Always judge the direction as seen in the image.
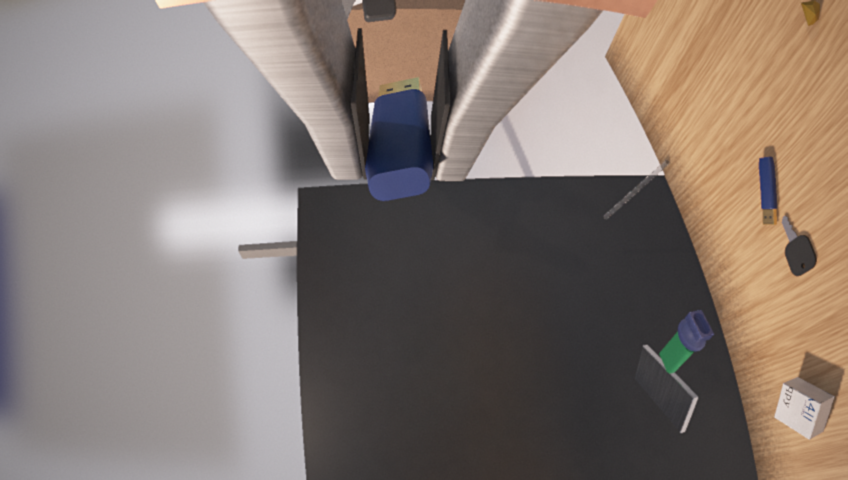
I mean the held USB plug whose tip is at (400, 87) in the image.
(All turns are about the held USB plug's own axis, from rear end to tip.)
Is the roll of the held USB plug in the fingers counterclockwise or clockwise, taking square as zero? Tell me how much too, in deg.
14° counterclockwise
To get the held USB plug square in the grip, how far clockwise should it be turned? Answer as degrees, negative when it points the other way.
14
